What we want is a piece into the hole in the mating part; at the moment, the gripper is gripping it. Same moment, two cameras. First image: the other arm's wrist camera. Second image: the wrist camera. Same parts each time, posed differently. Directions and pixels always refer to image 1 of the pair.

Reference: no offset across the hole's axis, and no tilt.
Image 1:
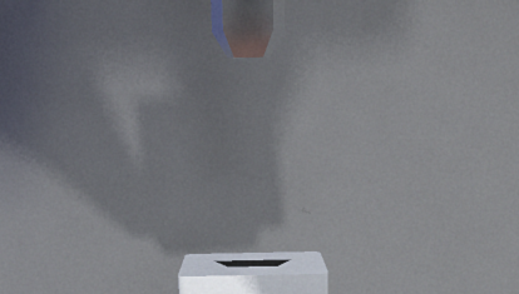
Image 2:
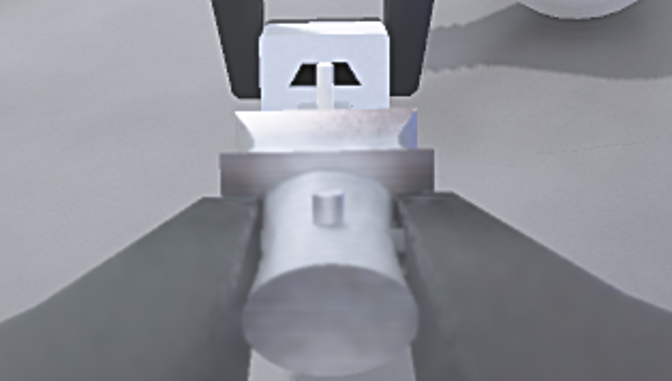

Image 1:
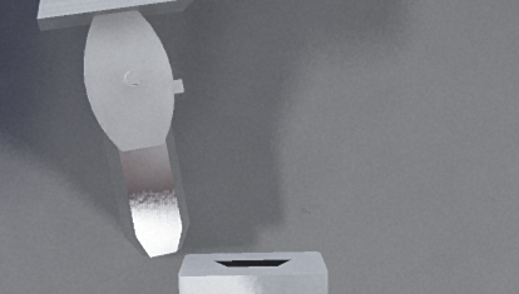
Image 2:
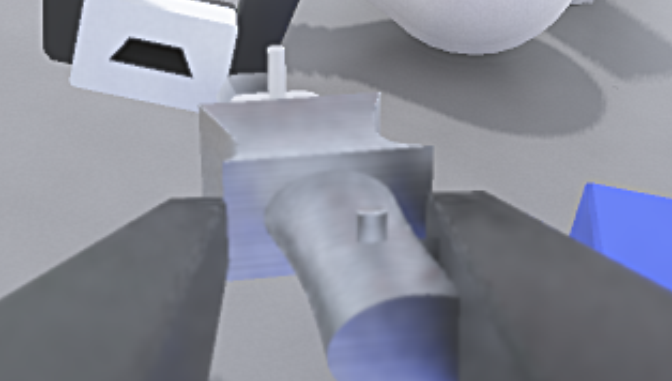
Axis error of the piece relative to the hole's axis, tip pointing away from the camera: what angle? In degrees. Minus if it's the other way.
-2

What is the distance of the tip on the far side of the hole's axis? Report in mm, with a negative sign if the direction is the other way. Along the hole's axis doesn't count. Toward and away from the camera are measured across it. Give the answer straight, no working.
+1.0

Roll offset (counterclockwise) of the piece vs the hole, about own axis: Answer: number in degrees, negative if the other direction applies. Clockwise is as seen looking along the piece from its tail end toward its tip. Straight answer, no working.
+14
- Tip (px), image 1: (162, 253)
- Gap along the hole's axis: 1.7 mm

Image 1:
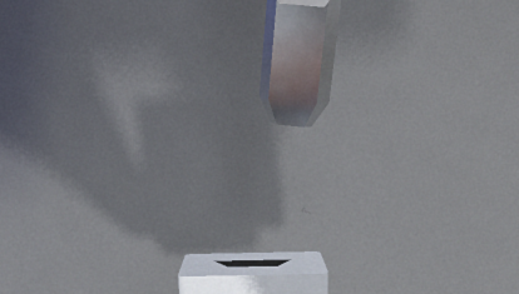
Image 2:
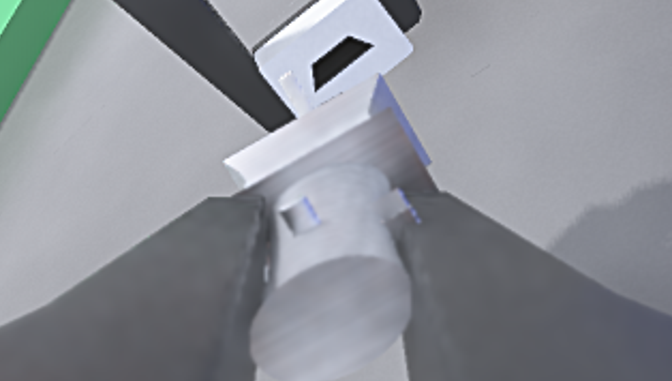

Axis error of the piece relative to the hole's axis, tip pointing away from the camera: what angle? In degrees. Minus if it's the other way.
+4

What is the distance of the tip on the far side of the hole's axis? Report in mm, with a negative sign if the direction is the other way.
+0.6

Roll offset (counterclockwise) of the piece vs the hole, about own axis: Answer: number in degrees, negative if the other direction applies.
-8
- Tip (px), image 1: (290, 125)
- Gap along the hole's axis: 19.5 mm

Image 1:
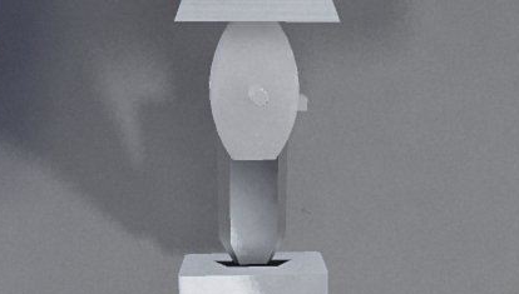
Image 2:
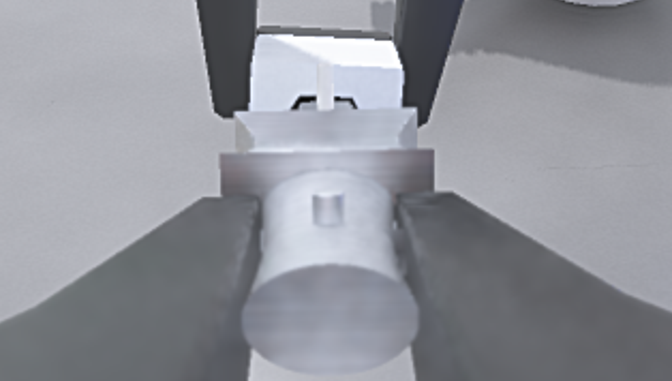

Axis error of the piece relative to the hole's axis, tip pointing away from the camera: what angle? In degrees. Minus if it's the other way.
+5

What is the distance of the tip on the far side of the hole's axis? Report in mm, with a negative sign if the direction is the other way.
-0.4

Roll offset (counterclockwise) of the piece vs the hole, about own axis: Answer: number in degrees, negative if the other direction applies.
+5
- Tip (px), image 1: (252, 262)
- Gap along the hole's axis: 0.3 mm
